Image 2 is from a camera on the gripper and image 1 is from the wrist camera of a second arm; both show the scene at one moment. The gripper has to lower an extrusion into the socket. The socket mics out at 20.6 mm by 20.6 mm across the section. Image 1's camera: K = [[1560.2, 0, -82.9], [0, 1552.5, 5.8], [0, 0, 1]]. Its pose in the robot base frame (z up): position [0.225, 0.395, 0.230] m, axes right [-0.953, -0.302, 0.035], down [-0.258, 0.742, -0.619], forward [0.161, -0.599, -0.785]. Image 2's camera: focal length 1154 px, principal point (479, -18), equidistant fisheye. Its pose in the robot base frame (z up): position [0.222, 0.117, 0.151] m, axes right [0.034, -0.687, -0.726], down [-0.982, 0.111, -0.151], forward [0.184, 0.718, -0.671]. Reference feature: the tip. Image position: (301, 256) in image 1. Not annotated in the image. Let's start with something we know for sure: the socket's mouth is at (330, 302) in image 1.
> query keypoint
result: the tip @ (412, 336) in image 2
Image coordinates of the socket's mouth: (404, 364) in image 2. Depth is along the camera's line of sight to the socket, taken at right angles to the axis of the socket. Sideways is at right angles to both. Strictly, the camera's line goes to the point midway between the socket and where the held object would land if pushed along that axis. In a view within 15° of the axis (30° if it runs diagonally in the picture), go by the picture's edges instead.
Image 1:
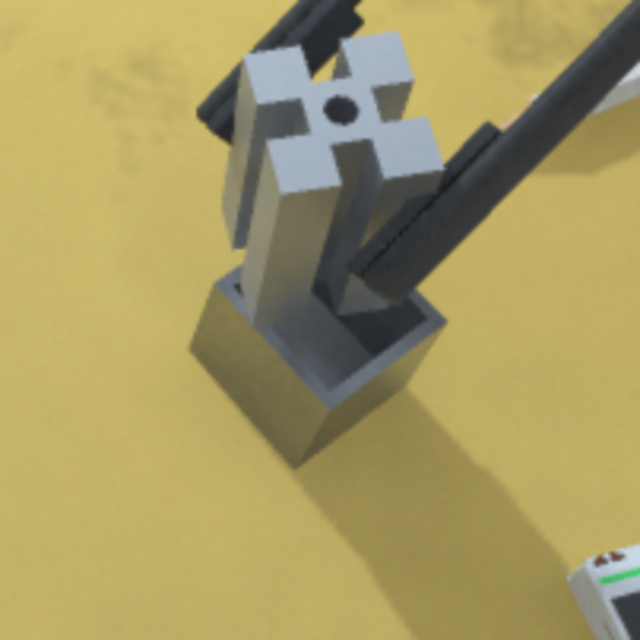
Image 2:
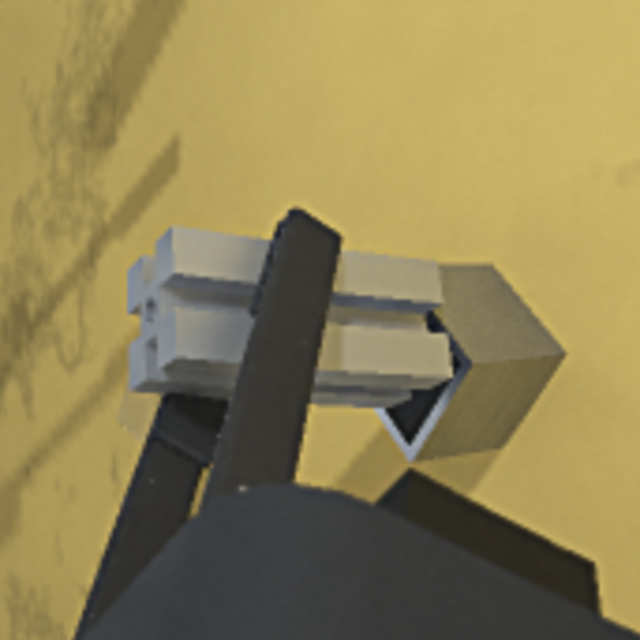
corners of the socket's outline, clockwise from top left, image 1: (232, 286), (330, 218), (429, 318), (330, 391)
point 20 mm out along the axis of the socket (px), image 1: (365, 234)
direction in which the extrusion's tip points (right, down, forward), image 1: [0.10, 0.53, 0.84]
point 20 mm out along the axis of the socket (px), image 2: (309, 371)
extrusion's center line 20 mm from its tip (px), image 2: (306, 327)
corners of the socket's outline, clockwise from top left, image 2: (399, 281), (461, 364), (409, 447), (353, 364)
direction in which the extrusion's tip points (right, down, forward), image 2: [0.81, 0.23, 0.54]
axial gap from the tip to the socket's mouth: 2.5 mm
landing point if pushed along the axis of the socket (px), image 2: (423, 336)
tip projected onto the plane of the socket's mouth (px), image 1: (298, 264)
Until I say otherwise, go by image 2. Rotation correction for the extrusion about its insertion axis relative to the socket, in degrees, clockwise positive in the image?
-29
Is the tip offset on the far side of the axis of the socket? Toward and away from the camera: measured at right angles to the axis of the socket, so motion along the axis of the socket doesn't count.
no
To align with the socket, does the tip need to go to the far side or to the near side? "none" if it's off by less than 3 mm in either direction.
far side
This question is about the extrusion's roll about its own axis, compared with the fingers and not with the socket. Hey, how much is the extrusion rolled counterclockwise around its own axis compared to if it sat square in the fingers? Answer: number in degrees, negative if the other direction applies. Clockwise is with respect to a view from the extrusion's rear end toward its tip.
-26
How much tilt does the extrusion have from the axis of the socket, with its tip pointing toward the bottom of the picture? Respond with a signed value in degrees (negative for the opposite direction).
7
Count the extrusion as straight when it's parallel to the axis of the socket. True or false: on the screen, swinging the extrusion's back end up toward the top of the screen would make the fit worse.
True
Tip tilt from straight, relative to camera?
7° toward the camera.
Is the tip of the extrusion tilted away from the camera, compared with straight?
No
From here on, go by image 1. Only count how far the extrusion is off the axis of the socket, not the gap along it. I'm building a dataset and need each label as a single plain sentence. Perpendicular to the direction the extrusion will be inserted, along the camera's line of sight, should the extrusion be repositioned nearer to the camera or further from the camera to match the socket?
It should be repositioned nearer to the camera.
